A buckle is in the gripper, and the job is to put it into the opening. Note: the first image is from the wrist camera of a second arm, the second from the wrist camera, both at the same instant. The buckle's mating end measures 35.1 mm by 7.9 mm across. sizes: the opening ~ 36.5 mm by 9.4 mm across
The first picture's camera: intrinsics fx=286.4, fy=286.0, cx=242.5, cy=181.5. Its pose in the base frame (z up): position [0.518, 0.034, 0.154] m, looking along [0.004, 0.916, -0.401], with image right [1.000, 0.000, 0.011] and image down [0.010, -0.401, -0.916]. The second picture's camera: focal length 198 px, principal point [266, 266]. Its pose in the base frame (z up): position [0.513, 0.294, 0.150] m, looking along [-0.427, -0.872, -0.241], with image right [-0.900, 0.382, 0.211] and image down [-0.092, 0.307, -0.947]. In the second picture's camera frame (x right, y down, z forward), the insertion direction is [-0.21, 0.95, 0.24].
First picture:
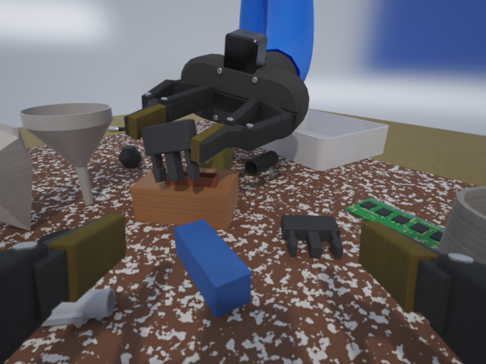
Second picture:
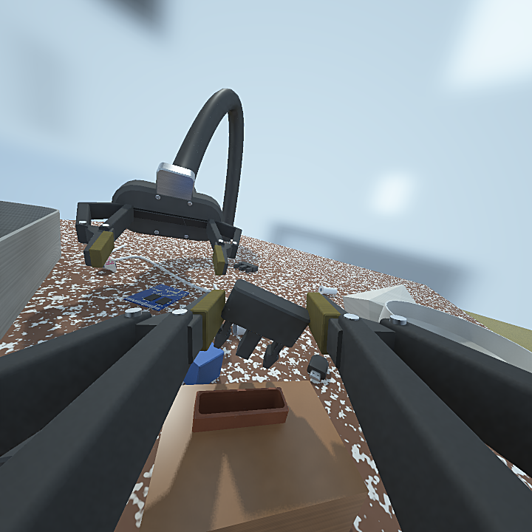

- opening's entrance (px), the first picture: [191, 174]
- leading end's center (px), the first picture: [177, 180]
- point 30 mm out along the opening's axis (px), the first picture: [189, 135]
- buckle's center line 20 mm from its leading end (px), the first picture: [171, 150]
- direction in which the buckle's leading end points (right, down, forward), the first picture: [0.15, 0.97, 0.17]
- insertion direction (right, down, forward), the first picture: [-0.01, 0.92, 0.40]
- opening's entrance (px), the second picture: [243, 400]
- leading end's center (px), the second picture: [242, 352]
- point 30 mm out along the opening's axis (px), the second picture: [257, 340]
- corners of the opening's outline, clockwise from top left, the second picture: [199, 392], [279, 389], [285, 407], [198, 414]
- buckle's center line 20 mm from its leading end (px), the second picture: [258, 325]
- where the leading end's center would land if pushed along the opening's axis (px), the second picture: [240, 360]
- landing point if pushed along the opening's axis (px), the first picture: [178, 187]

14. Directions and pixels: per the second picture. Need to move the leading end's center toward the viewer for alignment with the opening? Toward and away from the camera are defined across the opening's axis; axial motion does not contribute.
yes

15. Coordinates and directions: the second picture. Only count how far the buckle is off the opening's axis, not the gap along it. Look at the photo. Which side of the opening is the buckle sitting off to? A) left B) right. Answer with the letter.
A

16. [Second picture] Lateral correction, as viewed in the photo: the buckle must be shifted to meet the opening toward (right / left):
Right

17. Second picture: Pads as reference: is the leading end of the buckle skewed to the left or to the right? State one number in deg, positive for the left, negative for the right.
24

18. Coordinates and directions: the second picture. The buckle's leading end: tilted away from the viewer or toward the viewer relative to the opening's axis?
away

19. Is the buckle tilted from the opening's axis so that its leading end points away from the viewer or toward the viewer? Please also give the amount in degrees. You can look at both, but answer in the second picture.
8° away

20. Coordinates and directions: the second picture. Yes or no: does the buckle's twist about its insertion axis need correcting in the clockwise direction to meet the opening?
No

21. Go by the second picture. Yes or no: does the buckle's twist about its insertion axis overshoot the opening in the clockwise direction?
Yes

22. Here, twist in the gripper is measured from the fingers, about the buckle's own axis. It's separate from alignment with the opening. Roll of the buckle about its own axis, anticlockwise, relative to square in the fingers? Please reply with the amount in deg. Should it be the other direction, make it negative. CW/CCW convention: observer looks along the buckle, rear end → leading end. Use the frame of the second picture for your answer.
-4

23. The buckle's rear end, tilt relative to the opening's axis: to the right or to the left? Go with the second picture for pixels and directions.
right

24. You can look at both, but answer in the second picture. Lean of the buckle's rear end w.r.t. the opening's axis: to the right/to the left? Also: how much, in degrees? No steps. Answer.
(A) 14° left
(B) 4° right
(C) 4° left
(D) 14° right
D

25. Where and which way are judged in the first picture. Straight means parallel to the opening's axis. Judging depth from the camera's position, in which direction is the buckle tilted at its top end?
Away from the camera's position

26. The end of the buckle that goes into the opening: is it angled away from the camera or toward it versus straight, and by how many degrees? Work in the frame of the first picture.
Toward the camera, 15°

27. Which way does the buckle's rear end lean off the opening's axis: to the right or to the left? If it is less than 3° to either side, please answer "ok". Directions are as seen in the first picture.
left
